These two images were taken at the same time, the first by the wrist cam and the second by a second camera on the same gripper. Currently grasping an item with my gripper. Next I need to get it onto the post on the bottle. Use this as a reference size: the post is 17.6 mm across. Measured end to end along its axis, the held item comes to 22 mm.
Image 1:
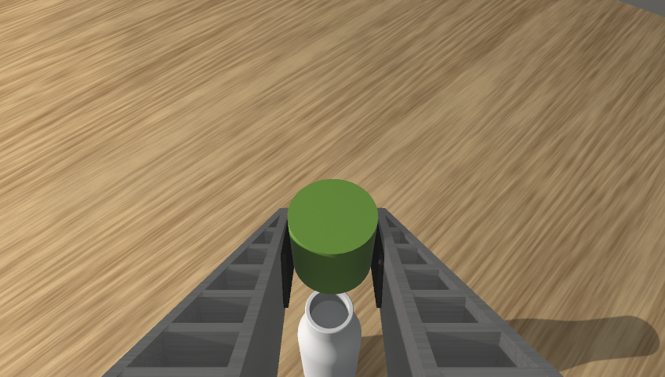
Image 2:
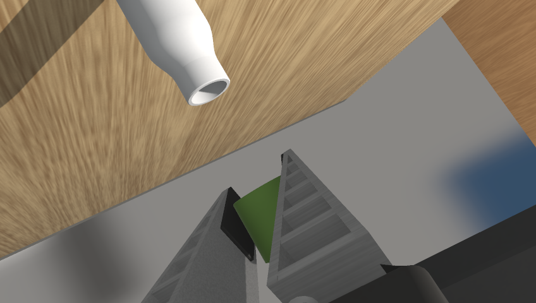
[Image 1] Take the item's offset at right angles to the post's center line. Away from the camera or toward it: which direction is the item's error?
Toward the camera.
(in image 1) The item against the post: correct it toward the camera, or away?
away
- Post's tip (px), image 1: (329, 308)
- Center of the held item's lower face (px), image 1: (332, 258)
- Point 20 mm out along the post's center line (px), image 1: (329, 284)
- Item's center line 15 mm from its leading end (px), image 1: (332, 229)
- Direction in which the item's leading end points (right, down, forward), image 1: [0.00, 0.61, 0.79]
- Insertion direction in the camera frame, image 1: [0.00, 0.61, 0.79]
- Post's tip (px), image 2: (209, 92)
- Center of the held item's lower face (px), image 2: (260, 188)
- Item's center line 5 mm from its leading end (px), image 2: (268, 201)
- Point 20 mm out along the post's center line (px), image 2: (236, 139)
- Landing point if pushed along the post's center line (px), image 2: (205, 93)
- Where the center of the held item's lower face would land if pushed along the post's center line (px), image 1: (332, 312)
